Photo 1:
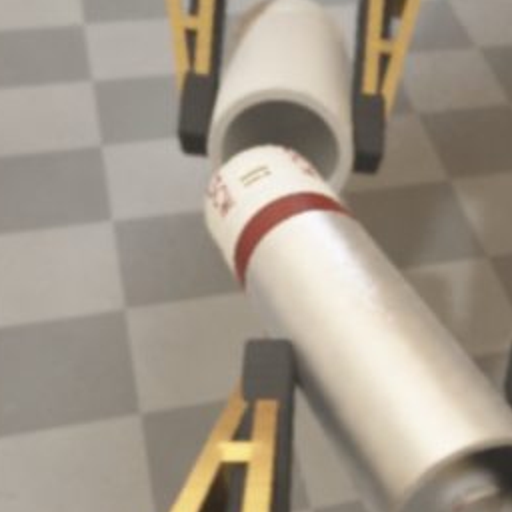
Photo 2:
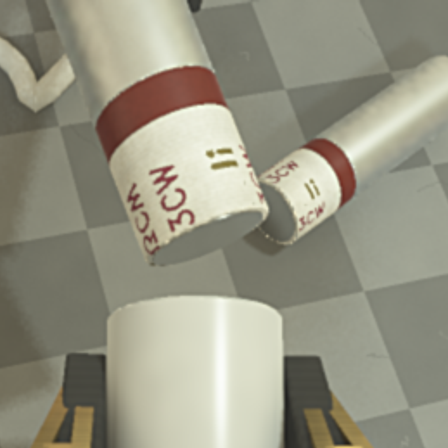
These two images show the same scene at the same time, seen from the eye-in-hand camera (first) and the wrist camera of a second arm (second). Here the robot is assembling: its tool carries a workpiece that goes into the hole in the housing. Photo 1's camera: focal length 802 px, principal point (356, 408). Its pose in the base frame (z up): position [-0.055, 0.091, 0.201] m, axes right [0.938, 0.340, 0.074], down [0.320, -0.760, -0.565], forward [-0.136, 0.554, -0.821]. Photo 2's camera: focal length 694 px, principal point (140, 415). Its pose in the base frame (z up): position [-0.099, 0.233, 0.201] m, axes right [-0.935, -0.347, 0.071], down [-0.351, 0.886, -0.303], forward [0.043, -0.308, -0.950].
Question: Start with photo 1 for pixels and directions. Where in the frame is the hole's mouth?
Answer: (280, 157)
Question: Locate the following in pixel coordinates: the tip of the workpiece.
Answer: (263, 203)
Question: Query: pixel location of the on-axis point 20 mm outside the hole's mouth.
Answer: (275, 223)
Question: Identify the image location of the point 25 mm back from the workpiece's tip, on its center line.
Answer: (323, 290)
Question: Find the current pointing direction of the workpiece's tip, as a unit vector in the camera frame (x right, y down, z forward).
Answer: [-0.39, -0.63, 0.67]
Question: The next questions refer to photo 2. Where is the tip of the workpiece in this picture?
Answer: (207, 240)
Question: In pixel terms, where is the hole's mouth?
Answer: (193, 320)
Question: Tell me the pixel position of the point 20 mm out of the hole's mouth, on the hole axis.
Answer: (193, 179)
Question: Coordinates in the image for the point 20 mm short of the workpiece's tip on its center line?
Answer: (156, 109)
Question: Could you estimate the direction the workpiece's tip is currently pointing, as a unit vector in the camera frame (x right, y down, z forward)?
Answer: [0.35, 0.93, -0.04]
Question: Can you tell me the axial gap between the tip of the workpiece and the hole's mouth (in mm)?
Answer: 12
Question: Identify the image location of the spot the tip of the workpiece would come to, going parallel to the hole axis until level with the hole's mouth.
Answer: (207, 323)
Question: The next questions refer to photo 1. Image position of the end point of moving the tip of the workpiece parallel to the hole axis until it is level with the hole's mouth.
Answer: (267, 165)
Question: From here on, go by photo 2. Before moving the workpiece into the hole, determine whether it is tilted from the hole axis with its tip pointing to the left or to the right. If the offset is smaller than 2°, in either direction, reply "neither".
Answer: right
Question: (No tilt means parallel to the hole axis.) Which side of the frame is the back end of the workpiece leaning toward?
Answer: Left
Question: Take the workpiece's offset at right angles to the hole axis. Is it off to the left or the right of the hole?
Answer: right
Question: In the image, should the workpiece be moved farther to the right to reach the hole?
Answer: No
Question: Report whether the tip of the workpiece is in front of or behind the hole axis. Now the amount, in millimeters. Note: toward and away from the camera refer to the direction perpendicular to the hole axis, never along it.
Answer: 2 mm behind
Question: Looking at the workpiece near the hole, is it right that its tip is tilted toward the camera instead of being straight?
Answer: No
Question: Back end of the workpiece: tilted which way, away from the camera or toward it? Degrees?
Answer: Toward the camera, 6.3°
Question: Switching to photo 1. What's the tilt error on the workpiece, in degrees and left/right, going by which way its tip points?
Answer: 21.2° left
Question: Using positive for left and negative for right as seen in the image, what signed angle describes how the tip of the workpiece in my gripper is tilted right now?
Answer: 21.2°
